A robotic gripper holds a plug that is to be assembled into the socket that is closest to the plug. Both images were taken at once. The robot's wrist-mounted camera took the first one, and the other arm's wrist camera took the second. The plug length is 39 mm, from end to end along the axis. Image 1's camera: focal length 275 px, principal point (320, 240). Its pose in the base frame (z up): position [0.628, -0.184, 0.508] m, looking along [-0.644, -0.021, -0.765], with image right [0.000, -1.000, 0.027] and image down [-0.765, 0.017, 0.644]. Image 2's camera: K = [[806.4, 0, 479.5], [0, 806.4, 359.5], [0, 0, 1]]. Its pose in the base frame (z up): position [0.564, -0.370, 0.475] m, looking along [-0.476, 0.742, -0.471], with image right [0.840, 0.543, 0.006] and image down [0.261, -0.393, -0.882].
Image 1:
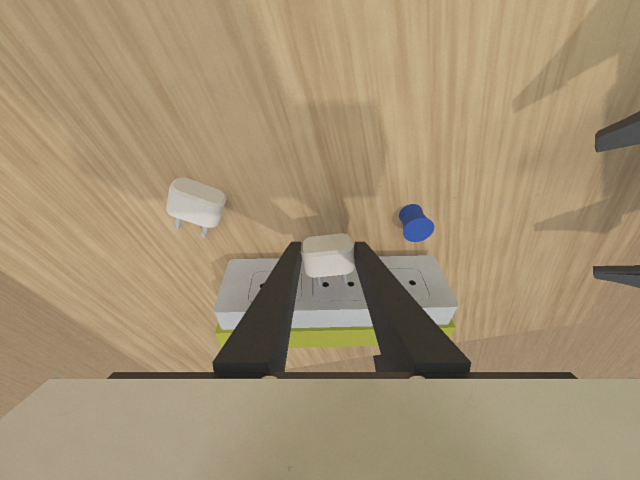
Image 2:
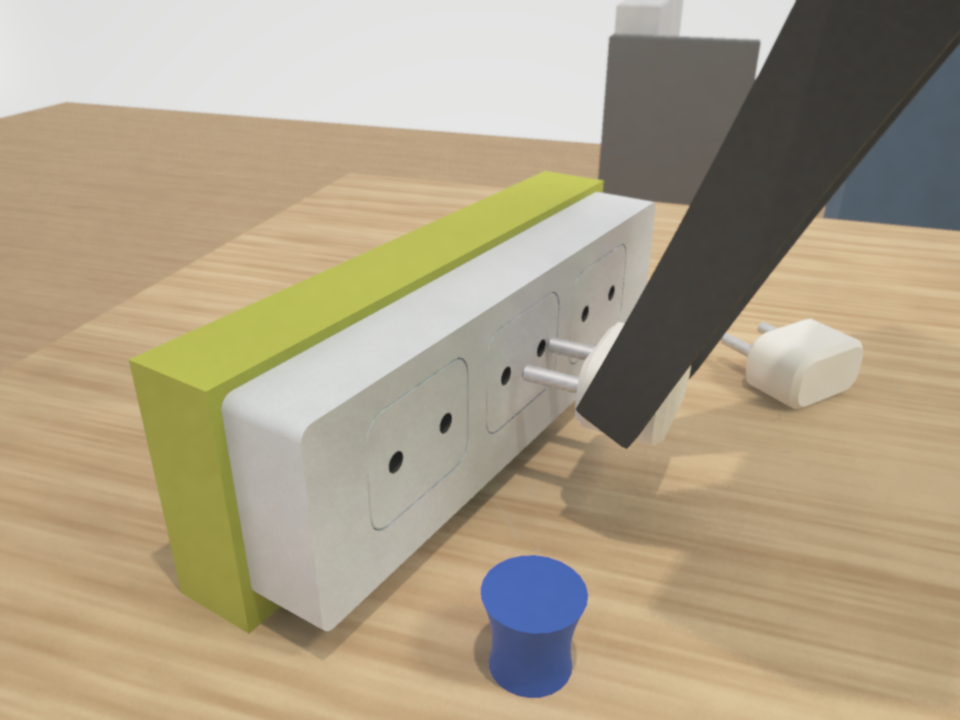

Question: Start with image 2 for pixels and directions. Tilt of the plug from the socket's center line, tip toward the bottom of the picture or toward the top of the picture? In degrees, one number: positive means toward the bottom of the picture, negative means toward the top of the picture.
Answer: +3
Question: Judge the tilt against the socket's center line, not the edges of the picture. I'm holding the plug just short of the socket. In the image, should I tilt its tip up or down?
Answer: Up
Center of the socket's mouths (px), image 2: (524, 361)
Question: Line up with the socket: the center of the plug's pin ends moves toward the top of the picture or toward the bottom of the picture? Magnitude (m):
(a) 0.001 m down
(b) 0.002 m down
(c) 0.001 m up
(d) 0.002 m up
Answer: b
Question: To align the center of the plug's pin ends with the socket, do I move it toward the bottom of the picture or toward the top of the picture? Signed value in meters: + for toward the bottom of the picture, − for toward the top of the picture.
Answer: +0.002
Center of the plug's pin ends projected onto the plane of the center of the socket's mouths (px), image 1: (332, 284)
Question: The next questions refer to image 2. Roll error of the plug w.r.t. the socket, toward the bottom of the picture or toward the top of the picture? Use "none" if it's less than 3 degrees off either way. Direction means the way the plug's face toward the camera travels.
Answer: none
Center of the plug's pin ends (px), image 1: (332, 282)
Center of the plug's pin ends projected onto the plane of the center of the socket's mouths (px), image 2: (531, 356)
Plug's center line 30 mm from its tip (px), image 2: (644, 383)
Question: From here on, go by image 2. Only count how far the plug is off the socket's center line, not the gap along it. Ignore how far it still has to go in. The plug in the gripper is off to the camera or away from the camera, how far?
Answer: Away from the camera, 4 mm.
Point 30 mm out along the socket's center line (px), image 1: (340, 255)
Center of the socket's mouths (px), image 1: (338, 284)
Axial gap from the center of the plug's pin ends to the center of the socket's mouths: 0.002 m
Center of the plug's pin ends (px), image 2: (537, 357)
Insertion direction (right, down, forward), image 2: [-0.84, -0.26, 0.48]
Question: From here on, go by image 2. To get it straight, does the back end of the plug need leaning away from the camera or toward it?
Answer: Toward the camera
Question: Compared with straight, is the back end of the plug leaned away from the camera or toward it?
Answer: Away from the camera
